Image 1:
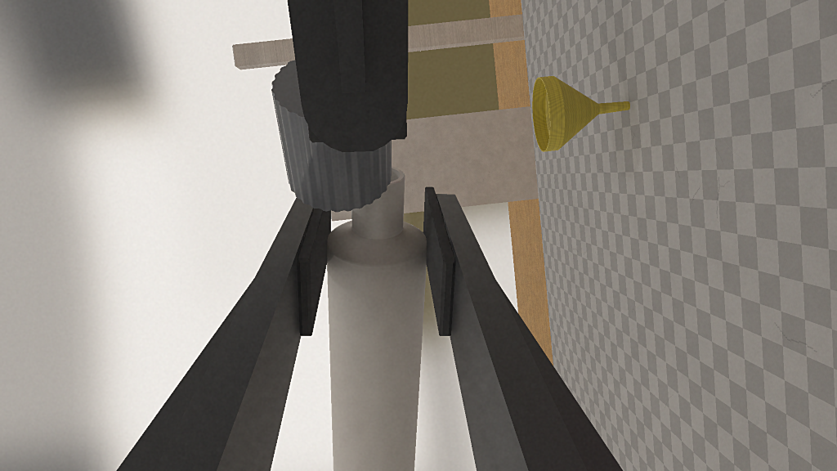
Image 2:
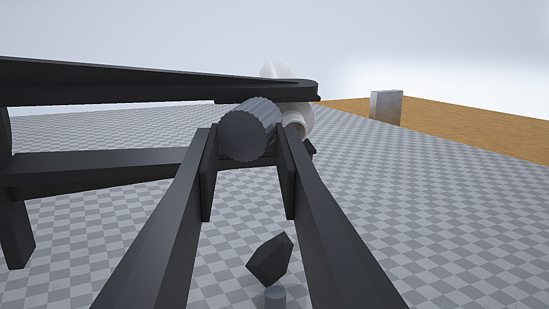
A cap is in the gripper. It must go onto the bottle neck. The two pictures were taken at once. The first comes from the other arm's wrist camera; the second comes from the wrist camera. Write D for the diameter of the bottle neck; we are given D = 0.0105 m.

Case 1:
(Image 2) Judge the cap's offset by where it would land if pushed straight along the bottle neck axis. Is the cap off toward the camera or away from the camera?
toward the camera

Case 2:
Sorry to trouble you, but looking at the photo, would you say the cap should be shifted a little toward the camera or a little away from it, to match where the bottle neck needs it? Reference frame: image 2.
away

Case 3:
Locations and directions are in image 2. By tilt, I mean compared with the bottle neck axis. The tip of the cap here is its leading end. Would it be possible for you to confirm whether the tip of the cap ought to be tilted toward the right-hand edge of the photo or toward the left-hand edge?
It ought to be tilted toward the left-hand edge.

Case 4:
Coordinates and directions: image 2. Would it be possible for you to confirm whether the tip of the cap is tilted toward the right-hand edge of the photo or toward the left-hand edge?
It is tilted toward the right-hand edge.

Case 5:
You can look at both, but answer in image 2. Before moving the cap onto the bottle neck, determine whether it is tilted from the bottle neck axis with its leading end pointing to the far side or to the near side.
far side

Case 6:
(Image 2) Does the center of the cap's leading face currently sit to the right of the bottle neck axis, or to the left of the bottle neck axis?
left

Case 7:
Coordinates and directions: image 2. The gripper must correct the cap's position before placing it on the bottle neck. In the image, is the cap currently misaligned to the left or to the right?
To the left

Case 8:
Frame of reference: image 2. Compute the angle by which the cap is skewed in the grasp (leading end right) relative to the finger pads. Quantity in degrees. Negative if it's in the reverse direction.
21.0

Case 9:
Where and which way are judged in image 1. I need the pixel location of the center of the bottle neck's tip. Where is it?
[378, 174]

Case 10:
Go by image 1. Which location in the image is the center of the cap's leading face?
[340, 174]

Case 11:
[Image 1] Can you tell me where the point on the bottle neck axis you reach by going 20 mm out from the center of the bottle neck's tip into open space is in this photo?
[379, 70]

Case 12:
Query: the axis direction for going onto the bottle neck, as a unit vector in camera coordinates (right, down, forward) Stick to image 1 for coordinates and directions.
[-0.04, 0.88, 0.47]

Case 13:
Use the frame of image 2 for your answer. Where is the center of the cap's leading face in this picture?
[260, 120]

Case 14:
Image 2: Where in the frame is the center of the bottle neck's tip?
[294, 132]

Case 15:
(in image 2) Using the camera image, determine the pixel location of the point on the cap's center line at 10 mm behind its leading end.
[250, 128]

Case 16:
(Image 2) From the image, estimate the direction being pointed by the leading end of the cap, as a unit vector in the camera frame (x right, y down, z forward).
[0.29, -0.35, 0.89]

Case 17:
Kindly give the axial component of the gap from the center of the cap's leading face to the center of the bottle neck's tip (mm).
5.2

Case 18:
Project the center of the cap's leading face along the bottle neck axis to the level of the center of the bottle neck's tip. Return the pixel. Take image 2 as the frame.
[259, 116]

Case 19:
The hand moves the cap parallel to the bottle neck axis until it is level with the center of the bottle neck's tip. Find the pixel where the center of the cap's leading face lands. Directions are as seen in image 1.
[340, 202]
